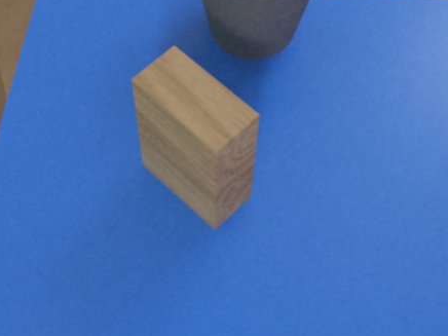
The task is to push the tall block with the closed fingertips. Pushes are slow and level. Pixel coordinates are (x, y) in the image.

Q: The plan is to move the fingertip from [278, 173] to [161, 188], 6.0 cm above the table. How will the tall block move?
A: It slides, and turns clockwise by about 35° (seen from above).

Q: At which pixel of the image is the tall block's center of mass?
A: [195, 142]

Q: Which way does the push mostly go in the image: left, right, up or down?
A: left
